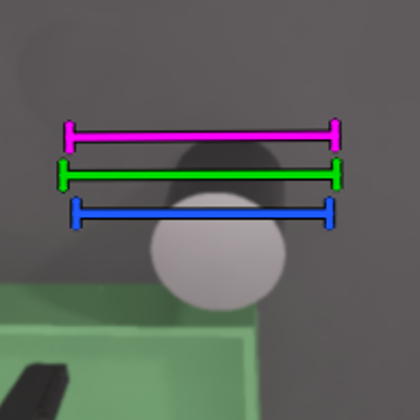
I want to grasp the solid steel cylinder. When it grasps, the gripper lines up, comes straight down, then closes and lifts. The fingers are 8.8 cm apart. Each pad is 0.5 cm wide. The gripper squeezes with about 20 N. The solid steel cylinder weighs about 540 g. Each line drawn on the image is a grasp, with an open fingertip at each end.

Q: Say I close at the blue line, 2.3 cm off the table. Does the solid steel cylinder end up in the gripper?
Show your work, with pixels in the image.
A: Open fingertips: (76, 213) and (329, 213)
Way in: clear.
The fingers overlap it by 2.8 cm from their tips.
Width at the pads: 4.1 cm
Once gripped, the pads press on it head-on.
Weight: about 540 g
Center of mass: (223, 217), 0.0 cm horizontally from the middle of where it's gripped
The pads can hold that.
Answer: Yes.
